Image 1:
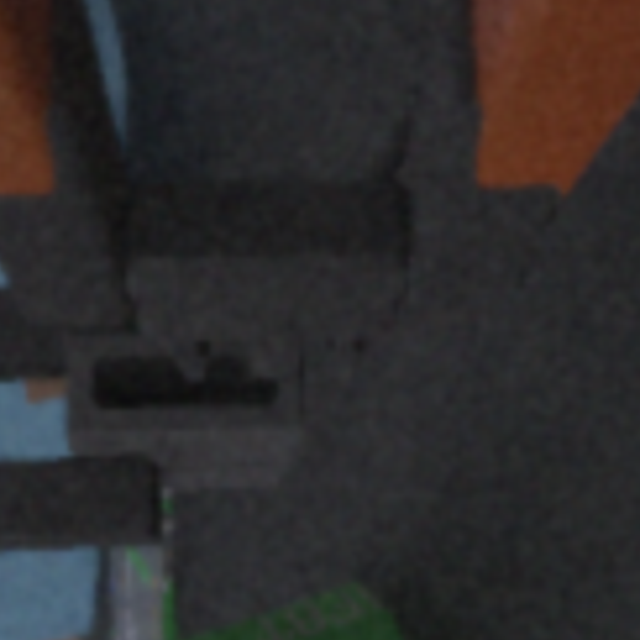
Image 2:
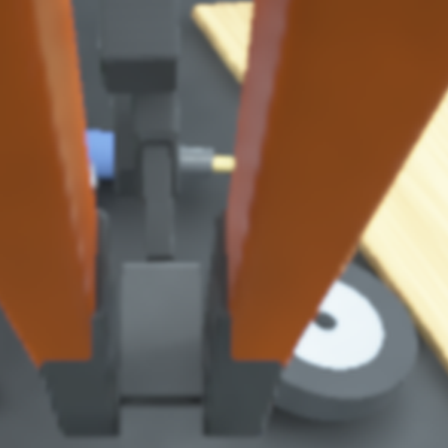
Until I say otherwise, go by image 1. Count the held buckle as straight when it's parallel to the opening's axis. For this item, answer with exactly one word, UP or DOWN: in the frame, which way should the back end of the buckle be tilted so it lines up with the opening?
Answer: DOWN
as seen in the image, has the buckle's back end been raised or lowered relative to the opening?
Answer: it's been raised.
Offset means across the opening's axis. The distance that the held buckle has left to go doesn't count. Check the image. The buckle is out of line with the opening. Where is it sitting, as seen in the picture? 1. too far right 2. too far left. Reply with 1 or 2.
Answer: 1
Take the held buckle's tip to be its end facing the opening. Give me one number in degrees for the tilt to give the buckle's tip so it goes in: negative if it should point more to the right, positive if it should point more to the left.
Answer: +4°
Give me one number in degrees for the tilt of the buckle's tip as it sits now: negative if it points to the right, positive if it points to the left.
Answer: -4°
